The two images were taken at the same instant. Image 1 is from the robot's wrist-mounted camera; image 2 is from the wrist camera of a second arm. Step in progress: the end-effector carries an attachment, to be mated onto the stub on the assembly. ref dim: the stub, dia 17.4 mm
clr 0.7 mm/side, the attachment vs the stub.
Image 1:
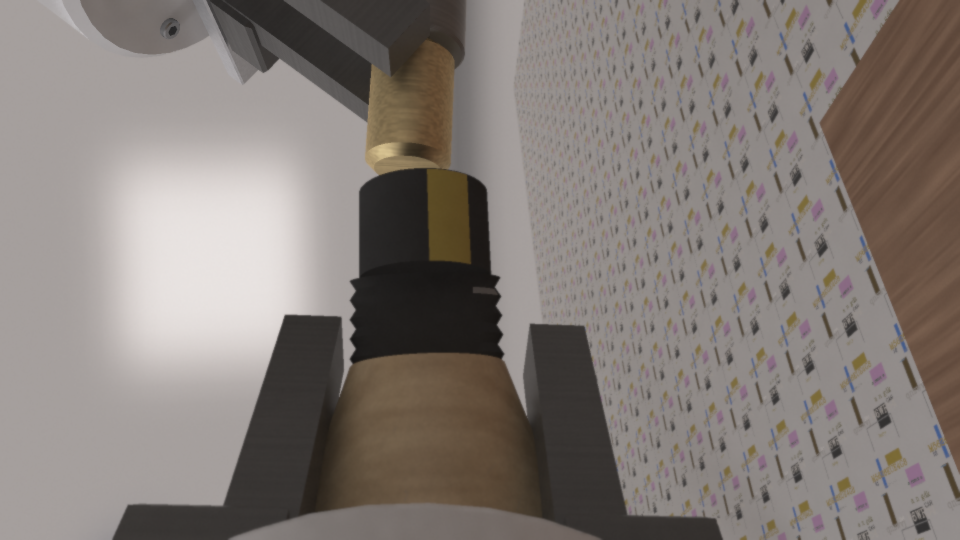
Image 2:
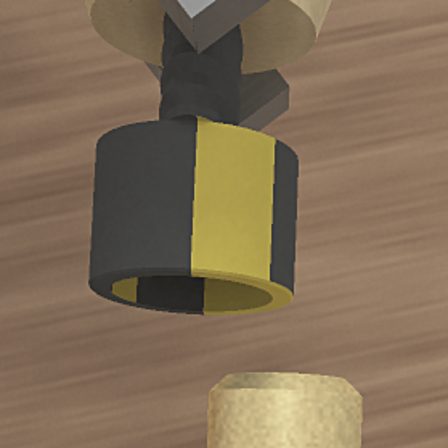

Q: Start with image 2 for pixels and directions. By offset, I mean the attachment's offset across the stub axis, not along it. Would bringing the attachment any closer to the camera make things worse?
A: No
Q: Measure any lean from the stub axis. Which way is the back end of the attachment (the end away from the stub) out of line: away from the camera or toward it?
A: Away from the camera
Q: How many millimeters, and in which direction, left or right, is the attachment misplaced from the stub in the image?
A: 11 mm, left
